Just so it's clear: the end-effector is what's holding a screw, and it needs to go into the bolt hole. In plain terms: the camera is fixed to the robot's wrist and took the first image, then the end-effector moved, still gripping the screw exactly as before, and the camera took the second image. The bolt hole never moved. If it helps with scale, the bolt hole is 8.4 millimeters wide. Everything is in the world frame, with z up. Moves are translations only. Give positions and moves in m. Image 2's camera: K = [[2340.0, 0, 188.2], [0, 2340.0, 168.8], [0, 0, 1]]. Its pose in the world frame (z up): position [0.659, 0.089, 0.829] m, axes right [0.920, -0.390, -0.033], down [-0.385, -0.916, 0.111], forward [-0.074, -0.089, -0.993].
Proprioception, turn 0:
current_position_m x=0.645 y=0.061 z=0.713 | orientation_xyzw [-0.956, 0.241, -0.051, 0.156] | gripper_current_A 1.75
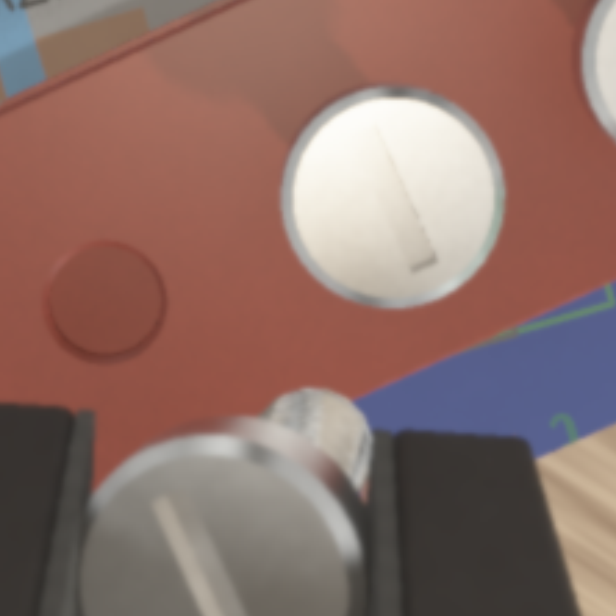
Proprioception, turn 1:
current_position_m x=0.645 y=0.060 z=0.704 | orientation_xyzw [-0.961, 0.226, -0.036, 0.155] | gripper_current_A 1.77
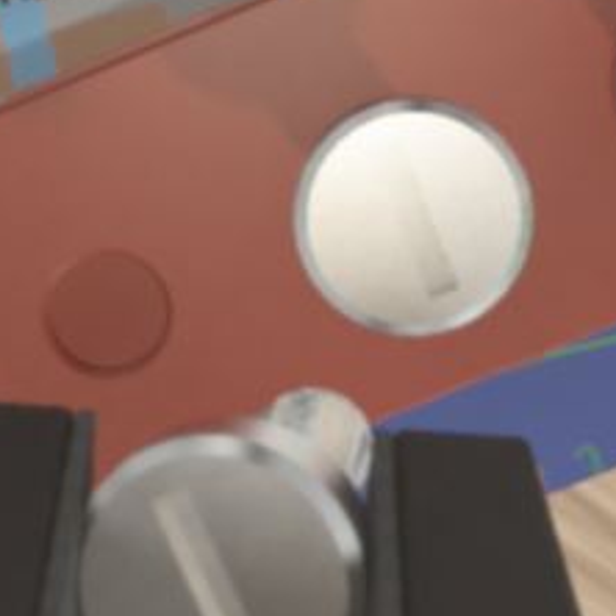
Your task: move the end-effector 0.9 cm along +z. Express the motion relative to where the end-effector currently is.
x=0.000 y=0.000 z=0.009
